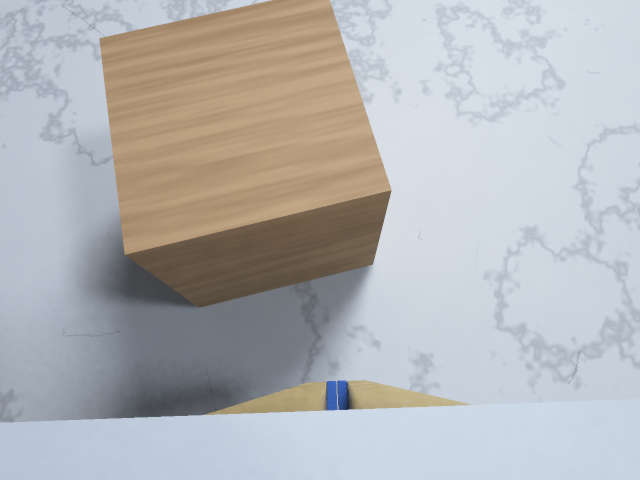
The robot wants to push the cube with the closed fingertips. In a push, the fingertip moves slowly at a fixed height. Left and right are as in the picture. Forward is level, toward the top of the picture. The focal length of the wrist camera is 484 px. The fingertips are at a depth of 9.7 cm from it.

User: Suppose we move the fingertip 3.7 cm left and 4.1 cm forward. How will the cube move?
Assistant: It slides, and turns clockwise by about 20° (seen from above).

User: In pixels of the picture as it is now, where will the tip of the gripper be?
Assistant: [175, 209]

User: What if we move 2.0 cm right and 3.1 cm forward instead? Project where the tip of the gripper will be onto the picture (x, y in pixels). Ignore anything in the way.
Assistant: [425, 249]
